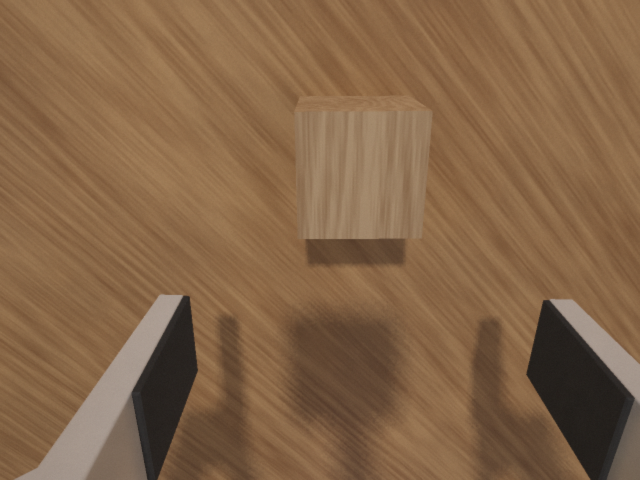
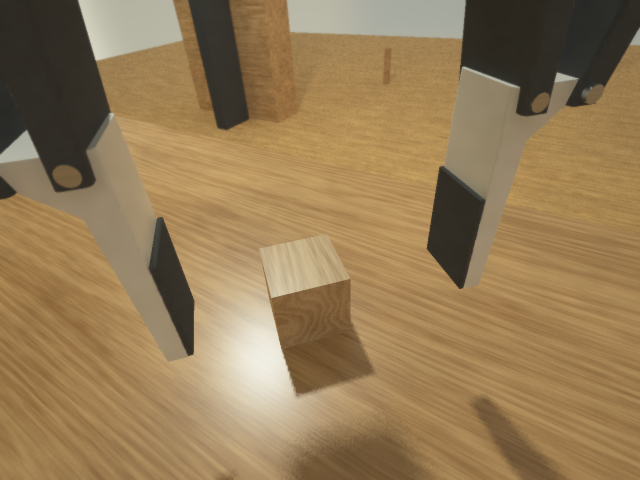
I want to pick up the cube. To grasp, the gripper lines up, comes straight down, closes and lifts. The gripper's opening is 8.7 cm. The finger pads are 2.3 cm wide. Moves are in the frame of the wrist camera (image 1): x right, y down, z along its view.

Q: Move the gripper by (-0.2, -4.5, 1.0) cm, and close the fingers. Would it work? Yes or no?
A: Yes
